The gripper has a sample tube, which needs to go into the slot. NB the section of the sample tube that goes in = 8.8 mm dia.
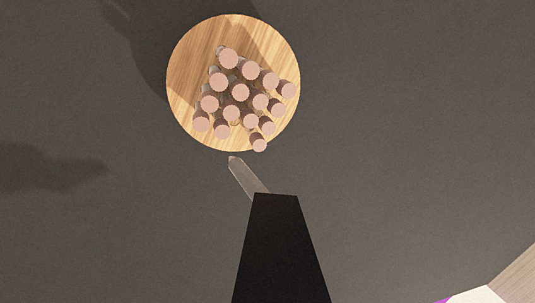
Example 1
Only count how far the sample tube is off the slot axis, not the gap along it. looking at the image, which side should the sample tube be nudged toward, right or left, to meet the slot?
right
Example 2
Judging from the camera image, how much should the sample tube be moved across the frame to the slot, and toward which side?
10.8 mm toward the right
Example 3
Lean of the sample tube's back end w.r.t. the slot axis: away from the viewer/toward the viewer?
Away
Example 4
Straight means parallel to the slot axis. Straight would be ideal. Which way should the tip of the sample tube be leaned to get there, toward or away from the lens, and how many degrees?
Away from the lens, 4°
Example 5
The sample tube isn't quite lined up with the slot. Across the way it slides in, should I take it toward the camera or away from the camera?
away
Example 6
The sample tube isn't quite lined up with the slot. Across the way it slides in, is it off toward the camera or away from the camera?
toward
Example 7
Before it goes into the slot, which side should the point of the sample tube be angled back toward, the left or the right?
It should be angled back toward the right.
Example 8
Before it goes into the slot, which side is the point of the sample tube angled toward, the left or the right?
It's angled toward the left.
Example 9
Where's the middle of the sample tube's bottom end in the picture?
[230, 157]
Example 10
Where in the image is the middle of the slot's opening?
[234, 120]
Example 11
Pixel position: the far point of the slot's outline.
[236, 125]
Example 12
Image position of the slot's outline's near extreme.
[232, 115]
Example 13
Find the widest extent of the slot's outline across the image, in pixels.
12 px
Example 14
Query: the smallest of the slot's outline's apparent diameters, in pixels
11 px
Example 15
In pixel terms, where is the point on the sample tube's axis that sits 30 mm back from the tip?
[252, 186]
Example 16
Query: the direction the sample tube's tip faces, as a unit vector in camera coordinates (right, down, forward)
[-0.50, -0.45, 0.74]
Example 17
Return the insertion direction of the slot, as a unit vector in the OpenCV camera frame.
[-0.28, -0.49, 0.83]
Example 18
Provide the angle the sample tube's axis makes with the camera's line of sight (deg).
37°
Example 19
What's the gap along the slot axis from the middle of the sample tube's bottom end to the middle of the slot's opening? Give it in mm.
58.7 mm
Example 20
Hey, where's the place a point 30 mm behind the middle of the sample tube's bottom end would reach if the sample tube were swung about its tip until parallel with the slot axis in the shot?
[238, 189]
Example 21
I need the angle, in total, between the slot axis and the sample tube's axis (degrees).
14°
